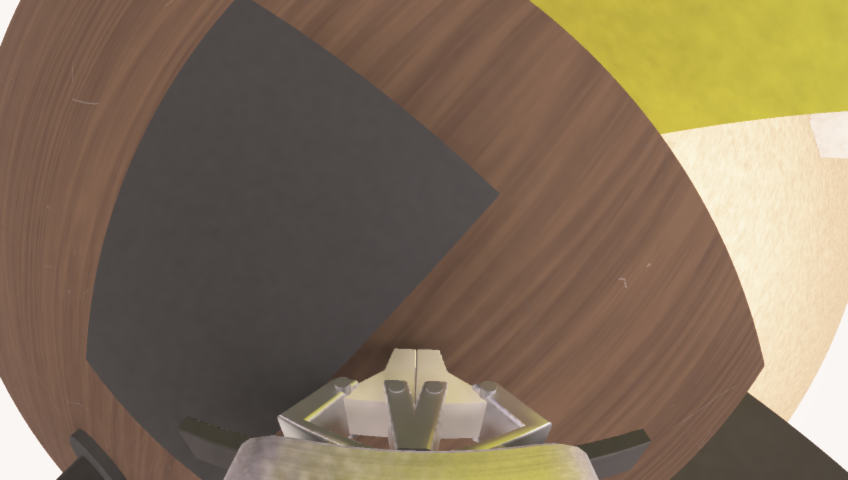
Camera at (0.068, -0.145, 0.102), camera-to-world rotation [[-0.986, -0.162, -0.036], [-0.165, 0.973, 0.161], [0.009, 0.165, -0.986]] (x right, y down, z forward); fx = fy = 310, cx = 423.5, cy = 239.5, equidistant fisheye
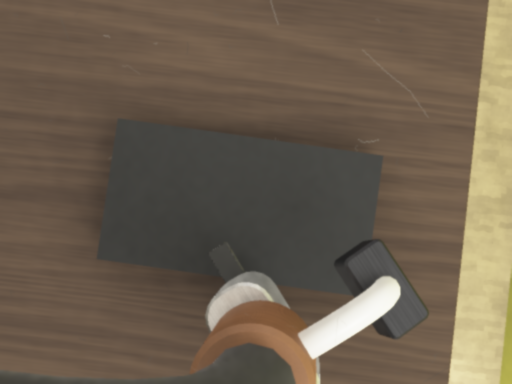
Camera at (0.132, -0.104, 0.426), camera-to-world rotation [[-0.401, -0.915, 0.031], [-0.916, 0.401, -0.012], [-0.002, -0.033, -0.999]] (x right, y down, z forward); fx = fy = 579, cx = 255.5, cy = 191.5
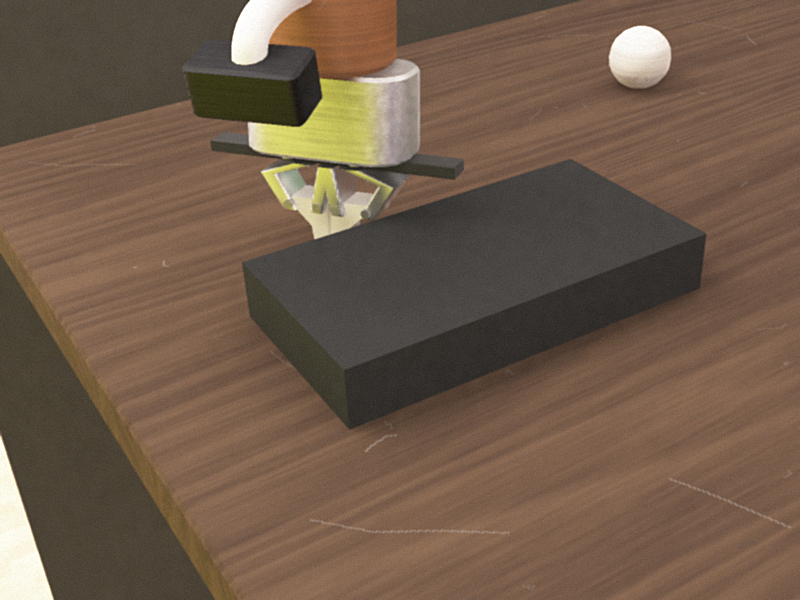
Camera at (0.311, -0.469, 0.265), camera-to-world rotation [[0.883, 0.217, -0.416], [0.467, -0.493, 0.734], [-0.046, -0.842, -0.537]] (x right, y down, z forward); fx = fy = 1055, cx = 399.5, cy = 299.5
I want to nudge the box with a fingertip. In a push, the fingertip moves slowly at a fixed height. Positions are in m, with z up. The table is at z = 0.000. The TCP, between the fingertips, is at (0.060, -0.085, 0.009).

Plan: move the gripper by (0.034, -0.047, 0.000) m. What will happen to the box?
It slides, and turns counterclockwise by about 30° (seen from above).

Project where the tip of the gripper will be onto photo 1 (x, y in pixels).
(330, 218)

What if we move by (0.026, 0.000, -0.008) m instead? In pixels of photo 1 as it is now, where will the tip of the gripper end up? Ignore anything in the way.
(348, 344)
